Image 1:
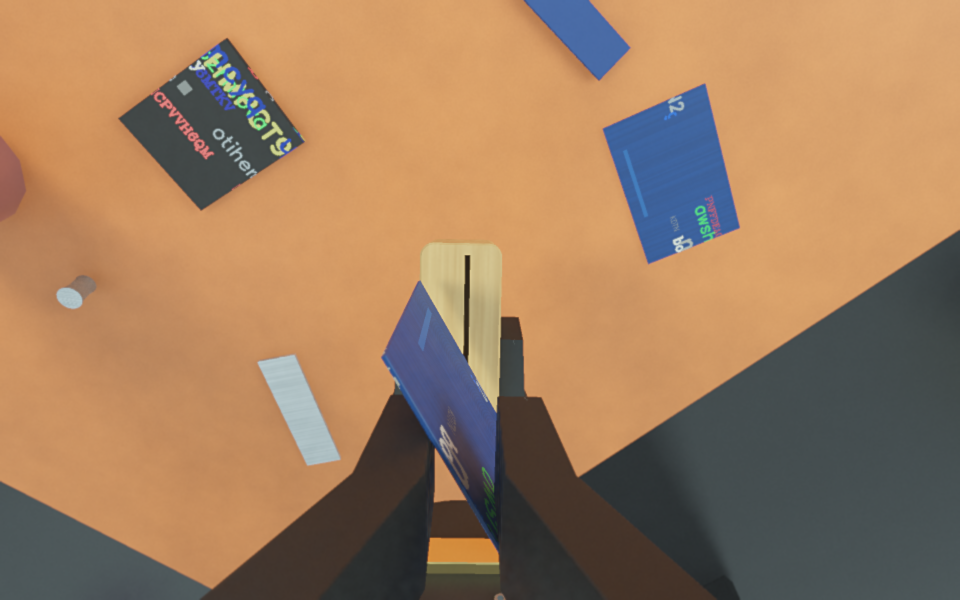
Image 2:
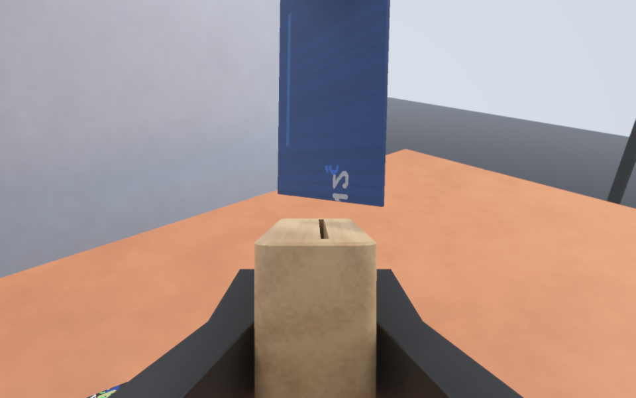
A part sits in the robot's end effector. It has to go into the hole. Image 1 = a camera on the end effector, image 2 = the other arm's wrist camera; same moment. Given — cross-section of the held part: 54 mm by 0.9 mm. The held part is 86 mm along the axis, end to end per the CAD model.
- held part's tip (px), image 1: [462, 356]
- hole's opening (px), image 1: [466, 341]
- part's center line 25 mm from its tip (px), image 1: [463, 381]
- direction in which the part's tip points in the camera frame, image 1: [-0.03, -0.17, 0.99]
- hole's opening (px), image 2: [322, 226]
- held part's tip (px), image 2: [319, 199]
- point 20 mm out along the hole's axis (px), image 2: [322, 156]
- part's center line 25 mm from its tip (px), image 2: [321, 107]
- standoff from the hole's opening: 0.8 cm
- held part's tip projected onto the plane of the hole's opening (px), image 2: [319, 227]
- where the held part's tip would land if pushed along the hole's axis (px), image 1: [463, 351]
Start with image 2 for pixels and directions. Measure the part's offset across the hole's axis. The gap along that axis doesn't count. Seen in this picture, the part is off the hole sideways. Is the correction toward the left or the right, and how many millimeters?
Toward the right, 1 mm
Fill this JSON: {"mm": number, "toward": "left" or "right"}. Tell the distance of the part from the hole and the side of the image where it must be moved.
{"mm": 1, "toward": "right"}
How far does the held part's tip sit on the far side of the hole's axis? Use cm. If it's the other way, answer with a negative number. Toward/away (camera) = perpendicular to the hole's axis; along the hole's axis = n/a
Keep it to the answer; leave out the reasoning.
-0.3
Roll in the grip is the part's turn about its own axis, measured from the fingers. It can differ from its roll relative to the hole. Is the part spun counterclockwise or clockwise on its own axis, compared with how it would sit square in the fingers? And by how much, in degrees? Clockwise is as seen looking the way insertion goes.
30° counterclockwise
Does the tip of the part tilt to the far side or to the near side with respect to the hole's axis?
far side
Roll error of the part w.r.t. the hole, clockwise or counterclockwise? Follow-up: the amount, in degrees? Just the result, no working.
30° counterclockwise
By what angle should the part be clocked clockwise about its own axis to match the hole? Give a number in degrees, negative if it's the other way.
30
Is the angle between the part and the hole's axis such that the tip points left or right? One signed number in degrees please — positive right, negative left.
-1
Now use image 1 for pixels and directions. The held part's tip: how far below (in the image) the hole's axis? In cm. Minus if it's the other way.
0.3
